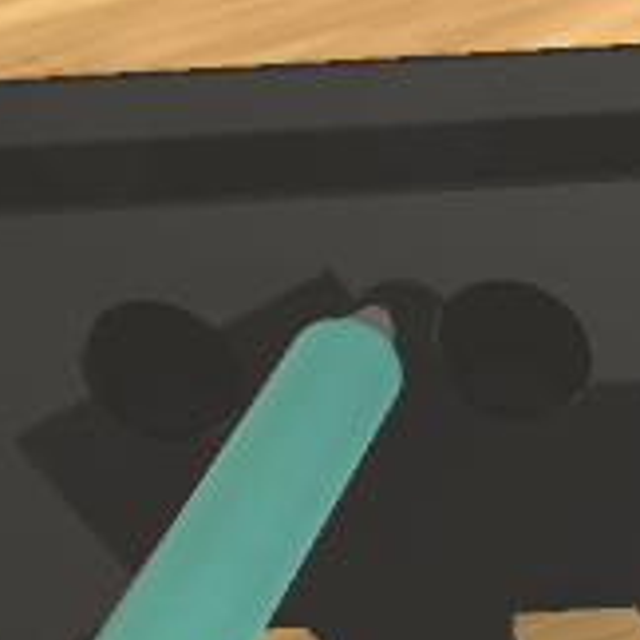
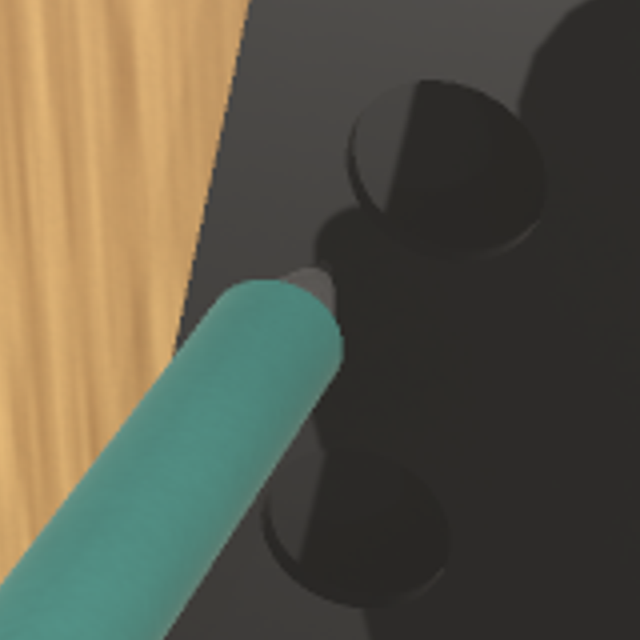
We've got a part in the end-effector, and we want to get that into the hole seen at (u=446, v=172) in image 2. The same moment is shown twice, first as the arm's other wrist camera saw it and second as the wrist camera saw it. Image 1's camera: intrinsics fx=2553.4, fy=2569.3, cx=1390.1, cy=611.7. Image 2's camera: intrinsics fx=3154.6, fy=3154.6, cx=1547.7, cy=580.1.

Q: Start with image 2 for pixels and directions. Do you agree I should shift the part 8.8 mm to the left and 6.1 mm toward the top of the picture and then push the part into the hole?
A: No. That move goes the wrong way. Shift the part 8.8 mm to the right and 6.1 mm toward the top of the picture. Then slide it straight in.
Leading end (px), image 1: x=385, y=305
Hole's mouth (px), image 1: x=512, y=351
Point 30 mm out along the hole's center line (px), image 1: x=417, y=521
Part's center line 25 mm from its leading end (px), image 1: x=299, y=443
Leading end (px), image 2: x=325, y=267
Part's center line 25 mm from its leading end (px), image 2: x=214, y=425
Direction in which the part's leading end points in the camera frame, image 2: [-0.06, -0.48, 0.87]
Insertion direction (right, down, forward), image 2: [-0.04, -0.50, 0.87]
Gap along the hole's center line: 2.0 mm
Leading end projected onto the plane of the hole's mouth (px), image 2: x=334, y=255
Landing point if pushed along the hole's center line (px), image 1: x=391, y=295
